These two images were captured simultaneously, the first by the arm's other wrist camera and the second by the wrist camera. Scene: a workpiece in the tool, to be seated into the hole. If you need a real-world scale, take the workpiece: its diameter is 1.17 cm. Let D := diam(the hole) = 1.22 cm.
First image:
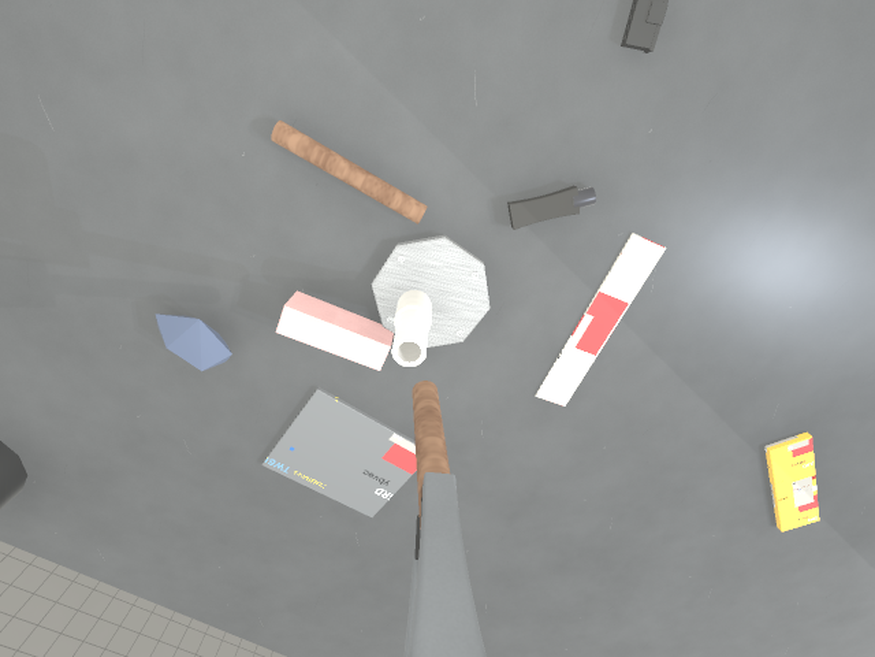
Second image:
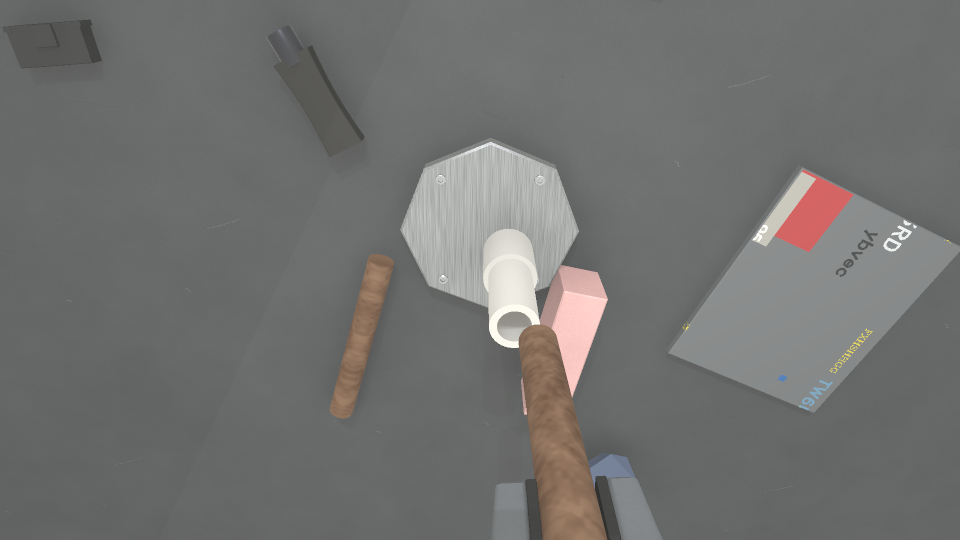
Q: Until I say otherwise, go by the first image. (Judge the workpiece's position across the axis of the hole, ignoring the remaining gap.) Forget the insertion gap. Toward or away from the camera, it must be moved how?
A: Toward the camera

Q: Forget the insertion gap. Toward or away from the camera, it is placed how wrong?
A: Too far away from the camera
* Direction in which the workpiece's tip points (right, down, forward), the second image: [0.00, -0.37, 0.93]
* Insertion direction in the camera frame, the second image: [0.01, -0.45, 0.90]
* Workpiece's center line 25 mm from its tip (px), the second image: (546, 387)

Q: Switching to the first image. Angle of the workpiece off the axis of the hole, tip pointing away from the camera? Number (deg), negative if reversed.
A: -1
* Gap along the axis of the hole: 24.2 mm

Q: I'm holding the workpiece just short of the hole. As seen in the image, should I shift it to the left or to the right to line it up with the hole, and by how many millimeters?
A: To the left, 9.0 mm

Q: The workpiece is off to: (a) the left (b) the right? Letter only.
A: b
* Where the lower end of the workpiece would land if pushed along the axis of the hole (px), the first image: (425, 364)
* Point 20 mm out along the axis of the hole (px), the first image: (406, 372)
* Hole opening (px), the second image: (514, 326)
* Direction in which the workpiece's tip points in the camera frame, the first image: [-0.11, -0.45, 0.89]

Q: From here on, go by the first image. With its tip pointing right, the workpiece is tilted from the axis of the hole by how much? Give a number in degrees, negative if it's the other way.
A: -5

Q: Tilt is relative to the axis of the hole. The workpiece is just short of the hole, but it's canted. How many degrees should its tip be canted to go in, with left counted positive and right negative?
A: -5°
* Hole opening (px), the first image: (409, 352)
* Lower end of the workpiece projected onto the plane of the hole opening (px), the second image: (532, 302)
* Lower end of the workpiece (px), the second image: (537, 341)
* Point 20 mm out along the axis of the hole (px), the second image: (517, 360)
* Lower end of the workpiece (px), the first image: (424, 391)
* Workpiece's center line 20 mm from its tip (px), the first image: (427, 418)

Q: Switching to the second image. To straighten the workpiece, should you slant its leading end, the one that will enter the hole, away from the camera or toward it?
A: toward

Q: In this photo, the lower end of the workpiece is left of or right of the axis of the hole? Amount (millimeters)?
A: 6.9 mm right

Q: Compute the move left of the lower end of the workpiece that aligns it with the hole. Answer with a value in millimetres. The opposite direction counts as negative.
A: 6.9
